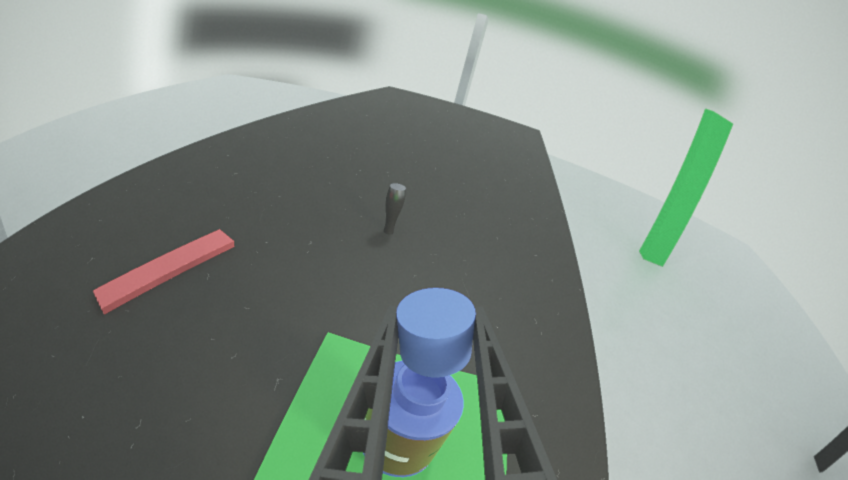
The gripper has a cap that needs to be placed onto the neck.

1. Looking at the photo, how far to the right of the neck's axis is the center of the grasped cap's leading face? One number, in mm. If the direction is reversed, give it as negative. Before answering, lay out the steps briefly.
Lower end at (435, 350), neck at (424, 381)
Gap along the axis ≈ 22.9 mm
Pushed straight on, it lands at (423, 379)
Its miss has a component of 1.3 px to the left
Scale that way ≈ 2.09 px/mm
Offset = 1.3 / 2.09 = 0.6 mm
So: -0.6

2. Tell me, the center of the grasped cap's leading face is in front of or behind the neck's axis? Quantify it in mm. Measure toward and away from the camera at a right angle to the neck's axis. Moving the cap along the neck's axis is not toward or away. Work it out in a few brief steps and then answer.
Lower end at (435, 350), neck at (424, 381)
Gap along the axis ≈ 22.9 mm
Pushed straight on, it lands at (423, 379)
Its miss has a component of 1.4 px away from the viewer
Scale that way ≈ 1.64 px/mm
Offset = 1.4 / 1.64 = 0.9 mm
So: Behind, 0.9 mm

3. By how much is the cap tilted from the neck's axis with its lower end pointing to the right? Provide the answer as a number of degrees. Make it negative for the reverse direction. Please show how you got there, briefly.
Lower end at (435, 350)
20 mm back along its center line: (436, 316)
If it were straight, that would be at (448, 319)
The difference has a component of 12.2 px to the left
At about 2.52 px/mm, that's 12.2 / 2.52 = 4.8 mm
Its top leans asin(4.8 / 20) = 14° that way, so its lower end points to the right
So: 14

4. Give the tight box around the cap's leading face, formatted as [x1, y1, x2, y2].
[400, 326, 471, 377]

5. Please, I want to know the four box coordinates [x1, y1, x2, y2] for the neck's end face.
[397, 360, 450, 404]

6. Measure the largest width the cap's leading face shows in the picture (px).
71 px

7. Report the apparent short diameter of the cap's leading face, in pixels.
51 px

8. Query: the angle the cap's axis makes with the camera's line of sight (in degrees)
43 degrees

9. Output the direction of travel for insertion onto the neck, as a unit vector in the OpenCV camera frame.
[-0.23, 0.83, 0.52]

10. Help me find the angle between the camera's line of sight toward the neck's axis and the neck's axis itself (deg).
37 degrees

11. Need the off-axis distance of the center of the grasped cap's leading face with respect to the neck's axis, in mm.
1.1 mm
